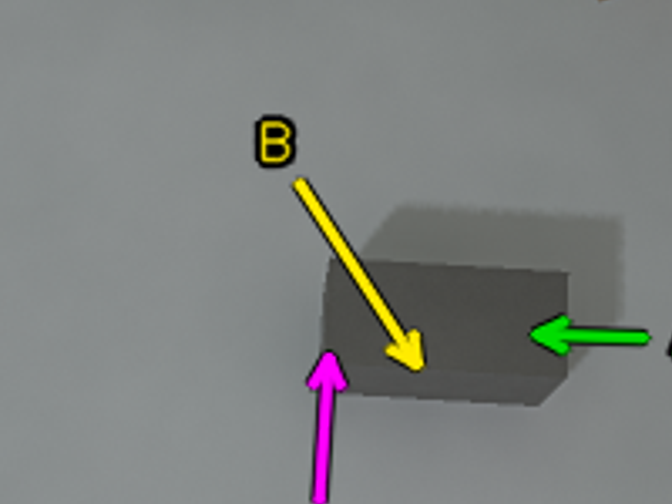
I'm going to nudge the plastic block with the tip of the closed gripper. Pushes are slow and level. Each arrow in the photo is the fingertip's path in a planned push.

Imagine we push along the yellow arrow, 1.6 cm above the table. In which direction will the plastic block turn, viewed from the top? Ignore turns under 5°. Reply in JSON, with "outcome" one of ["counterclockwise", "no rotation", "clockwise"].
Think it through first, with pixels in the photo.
The push goes from [299, 183] to [417, 364].
In the photo, it goes mostly down.
The center of mass is at [437, 334].
The push's line passes left of the center of mass.
Pushing down, left of the center of mass, turns it counterclockwise.
Answer: {"outcome": "counterclockwise"}
